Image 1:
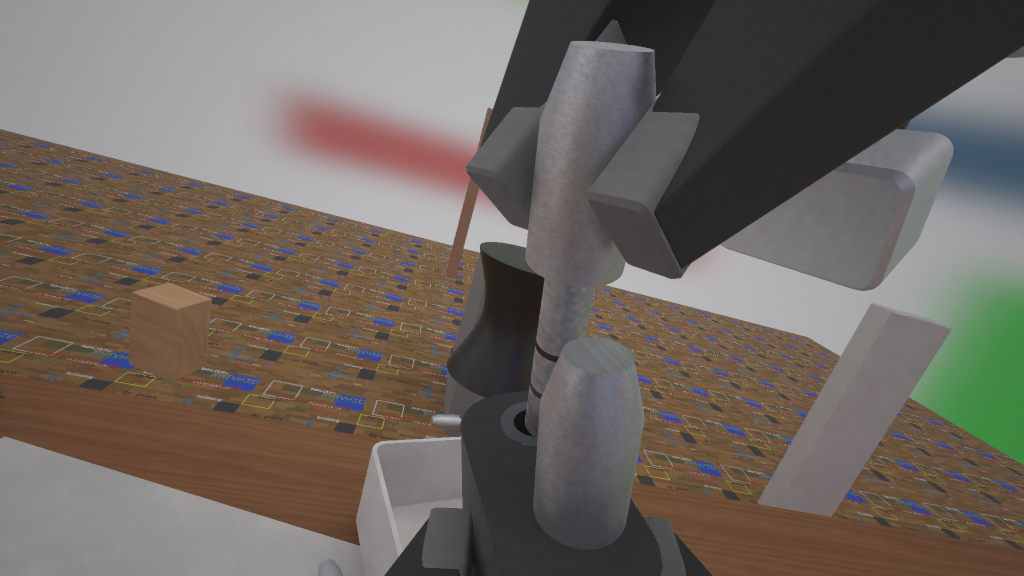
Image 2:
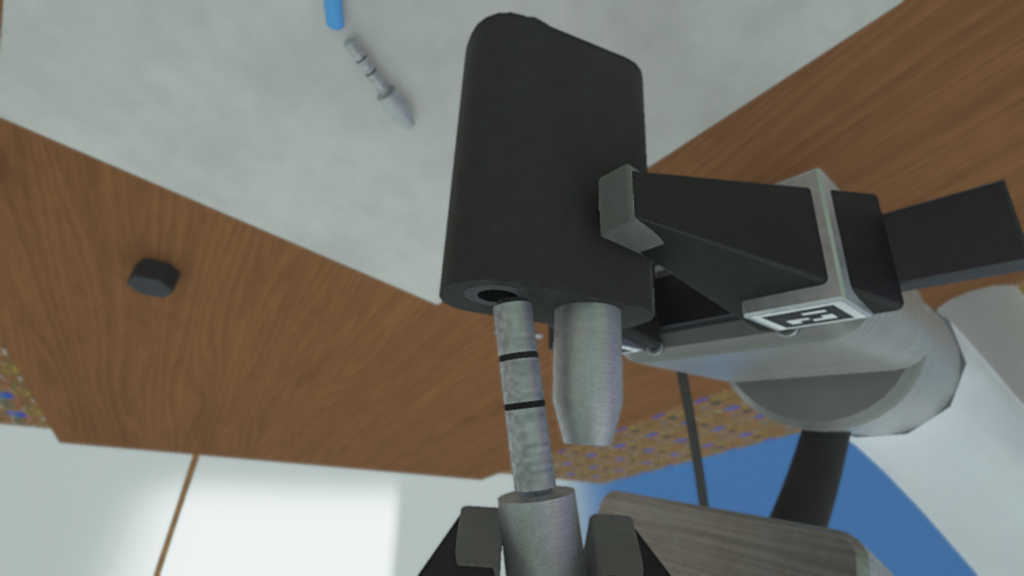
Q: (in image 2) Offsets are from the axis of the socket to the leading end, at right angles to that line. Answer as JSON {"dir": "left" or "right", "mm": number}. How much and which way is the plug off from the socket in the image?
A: {"dir": "right", "mm": 2.3}
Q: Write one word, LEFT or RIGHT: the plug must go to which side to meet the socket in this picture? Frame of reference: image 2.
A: LEFT
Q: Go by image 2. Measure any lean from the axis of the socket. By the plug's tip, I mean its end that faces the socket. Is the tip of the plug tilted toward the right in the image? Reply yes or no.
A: no
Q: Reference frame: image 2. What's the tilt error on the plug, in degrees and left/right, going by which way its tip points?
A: 10° left
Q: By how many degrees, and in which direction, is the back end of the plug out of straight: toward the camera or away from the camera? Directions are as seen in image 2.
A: 4°, away from the camera
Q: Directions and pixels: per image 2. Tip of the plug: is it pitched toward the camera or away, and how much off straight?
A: Toward, 4°
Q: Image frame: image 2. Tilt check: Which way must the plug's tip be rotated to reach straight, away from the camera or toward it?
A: The tip must be rotated 4° away from the camera.
